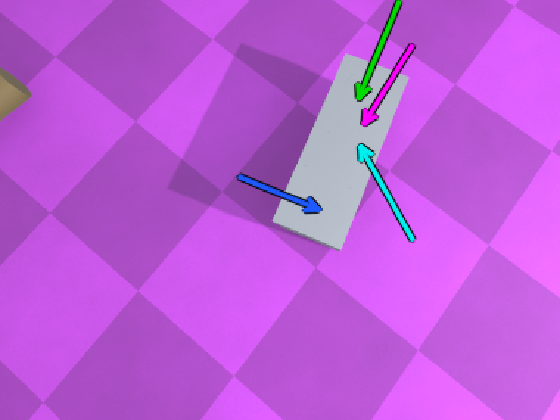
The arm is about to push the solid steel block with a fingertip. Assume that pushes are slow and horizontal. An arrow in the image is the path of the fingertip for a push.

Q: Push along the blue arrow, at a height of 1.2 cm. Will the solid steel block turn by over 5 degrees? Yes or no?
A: Yes
